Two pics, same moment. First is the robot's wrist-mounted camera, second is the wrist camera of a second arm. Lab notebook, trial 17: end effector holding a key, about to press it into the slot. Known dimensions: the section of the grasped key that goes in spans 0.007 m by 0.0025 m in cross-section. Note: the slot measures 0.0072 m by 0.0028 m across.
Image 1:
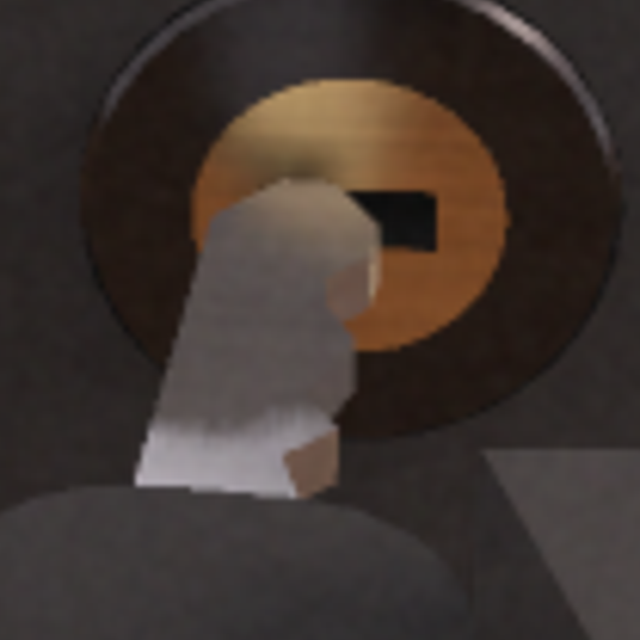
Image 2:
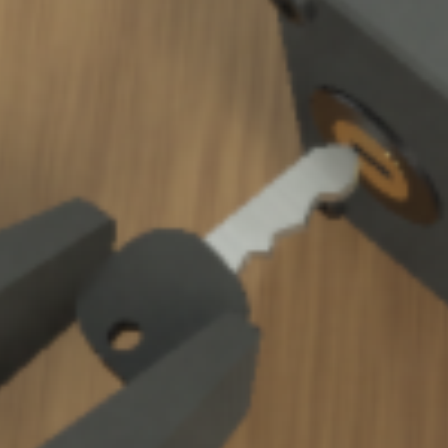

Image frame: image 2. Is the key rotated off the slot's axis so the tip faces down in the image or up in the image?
down

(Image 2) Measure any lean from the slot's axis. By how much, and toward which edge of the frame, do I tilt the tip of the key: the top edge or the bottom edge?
3° toward the top edge

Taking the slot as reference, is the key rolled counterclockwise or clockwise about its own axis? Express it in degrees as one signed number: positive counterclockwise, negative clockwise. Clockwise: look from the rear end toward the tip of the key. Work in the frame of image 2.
0

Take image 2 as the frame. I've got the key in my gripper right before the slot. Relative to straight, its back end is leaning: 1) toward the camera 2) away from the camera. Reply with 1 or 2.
2

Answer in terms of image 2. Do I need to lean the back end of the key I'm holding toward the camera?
Yes.
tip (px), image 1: (308, 207)
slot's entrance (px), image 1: (349, 218)
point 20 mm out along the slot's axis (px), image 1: (331, 491)
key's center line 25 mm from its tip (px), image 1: (211, 598)
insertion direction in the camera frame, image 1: [0.07, -0.54, 0.84]
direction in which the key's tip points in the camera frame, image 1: [0.17, -0.59, 0.79]
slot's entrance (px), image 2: (371, 160)
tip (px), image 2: (353, 155)
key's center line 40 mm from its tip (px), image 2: (102, 360)
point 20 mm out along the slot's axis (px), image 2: (257, 265)
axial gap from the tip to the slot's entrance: 1.4 mm
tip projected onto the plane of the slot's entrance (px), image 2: (361, 147)
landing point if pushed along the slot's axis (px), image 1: (310, 191)
